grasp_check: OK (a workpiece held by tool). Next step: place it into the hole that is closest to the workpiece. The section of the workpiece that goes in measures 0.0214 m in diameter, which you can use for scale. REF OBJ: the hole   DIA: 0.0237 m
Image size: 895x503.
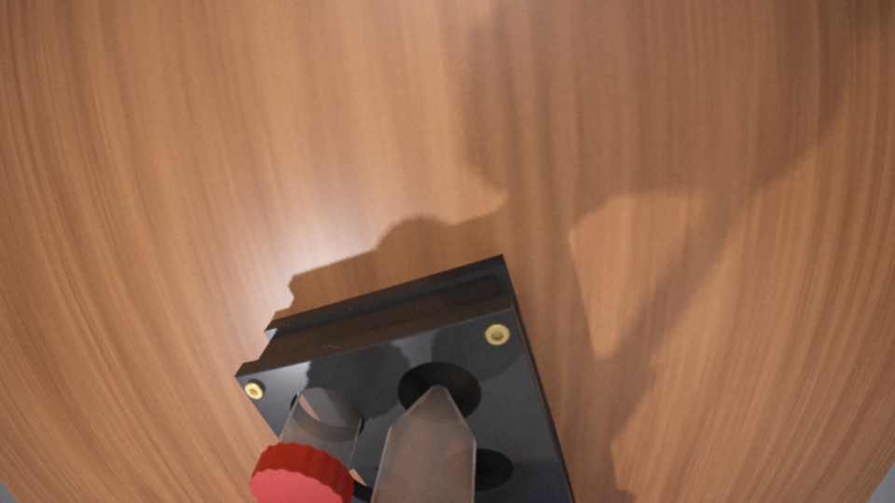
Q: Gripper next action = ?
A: Tilt the workpiece's rear end 2.1 degrees to the right, pivoting on its tip. Move the workpiece 2.8 mm further from the camera. Then slide it straight in.
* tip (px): [438, 392]
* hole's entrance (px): [439, 394]
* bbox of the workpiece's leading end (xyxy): [428, 385, 448, 399]
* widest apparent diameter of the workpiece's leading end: 20 px
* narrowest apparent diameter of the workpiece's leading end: 14 px
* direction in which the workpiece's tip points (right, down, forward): [0.08, -0.39, 0.92]
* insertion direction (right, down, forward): [0.04, -0.40, 0.91]
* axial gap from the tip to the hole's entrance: 2.3 mm
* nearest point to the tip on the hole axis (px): [438, 400]
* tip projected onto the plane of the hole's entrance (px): [438, 387]
